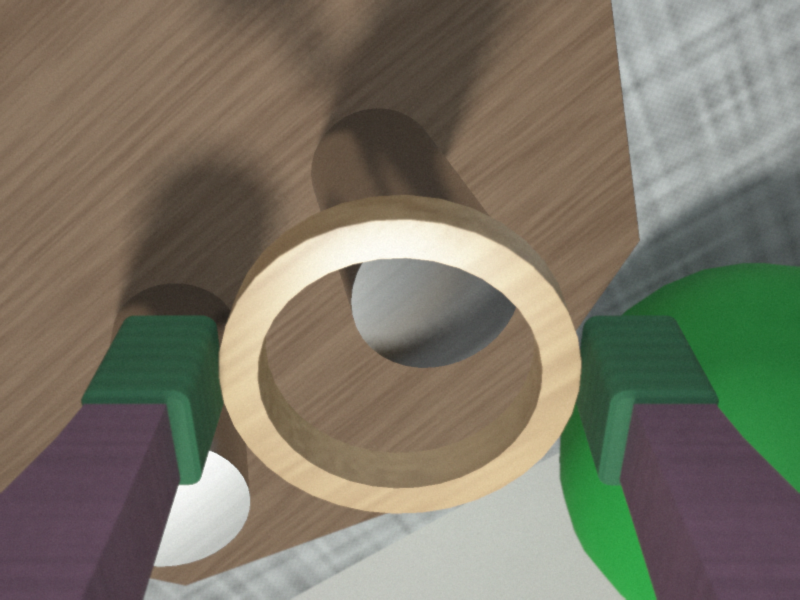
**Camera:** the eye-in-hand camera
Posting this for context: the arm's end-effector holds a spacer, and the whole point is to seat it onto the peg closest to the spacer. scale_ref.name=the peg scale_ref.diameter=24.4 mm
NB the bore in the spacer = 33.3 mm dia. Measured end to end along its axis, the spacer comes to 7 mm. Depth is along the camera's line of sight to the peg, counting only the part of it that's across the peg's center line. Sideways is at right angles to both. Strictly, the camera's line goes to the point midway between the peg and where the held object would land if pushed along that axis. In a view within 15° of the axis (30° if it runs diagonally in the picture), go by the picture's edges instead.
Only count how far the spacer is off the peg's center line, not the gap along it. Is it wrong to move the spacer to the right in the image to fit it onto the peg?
No
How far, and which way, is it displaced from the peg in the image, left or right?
8 mm left
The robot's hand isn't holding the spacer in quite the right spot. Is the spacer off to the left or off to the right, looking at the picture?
It's off to the left.
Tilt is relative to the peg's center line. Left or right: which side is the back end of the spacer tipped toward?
Left
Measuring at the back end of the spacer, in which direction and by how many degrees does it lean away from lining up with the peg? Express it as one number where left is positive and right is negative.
+11°
